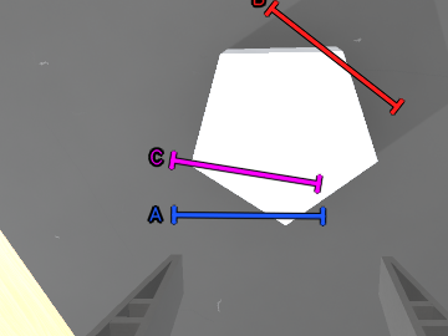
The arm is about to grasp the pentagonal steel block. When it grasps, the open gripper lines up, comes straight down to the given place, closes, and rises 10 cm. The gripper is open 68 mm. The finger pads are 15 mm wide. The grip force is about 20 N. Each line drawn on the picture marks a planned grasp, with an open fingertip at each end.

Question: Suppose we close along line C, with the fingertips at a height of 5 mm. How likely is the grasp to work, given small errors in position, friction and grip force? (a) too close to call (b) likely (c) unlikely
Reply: c
